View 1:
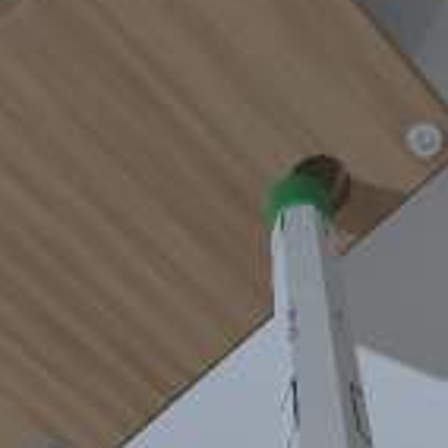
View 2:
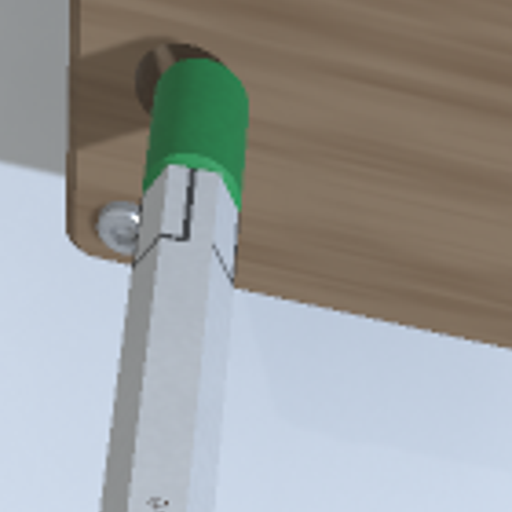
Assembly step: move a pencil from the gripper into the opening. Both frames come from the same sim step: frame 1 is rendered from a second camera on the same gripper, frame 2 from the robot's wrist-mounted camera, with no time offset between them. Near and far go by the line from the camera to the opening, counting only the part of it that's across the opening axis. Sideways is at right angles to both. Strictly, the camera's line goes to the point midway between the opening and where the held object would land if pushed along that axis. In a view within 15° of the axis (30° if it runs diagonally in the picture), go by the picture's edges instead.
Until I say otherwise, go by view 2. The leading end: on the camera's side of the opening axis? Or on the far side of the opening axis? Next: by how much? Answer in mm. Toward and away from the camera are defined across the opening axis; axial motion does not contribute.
3 mm to the camera's side
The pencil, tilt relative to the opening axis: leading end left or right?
Left
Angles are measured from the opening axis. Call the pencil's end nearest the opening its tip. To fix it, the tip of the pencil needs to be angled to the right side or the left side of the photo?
It needs to be angled to the right side.
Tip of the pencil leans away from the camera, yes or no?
Yes
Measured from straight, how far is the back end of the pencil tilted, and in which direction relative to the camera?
6°, toward the camera
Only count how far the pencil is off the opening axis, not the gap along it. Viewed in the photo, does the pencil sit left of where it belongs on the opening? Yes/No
No
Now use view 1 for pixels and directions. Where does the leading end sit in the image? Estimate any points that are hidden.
(298, 200)
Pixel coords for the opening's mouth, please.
(320, 186)
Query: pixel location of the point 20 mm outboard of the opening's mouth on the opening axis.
(347, 228)
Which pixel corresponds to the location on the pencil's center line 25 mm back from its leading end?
(305, 260)
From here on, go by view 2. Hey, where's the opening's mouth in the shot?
(186, 91)
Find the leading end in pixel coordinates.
(202, 96)
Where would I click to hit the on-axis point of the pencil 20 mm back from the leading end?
(184, 260)
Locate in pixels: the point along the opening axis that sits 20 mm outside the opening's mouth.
(148, 266)
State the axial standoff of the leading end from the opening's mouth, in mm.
4
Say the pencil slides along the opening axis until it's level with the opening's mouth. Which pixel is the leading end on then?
(209, 62)
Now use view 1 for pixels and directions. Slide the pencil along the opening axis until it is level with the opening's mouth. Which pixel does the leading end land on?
(294, 192)
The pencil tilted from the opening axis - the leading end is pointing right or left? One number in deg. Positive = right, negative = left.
6
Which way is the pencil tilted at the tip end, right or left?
Right
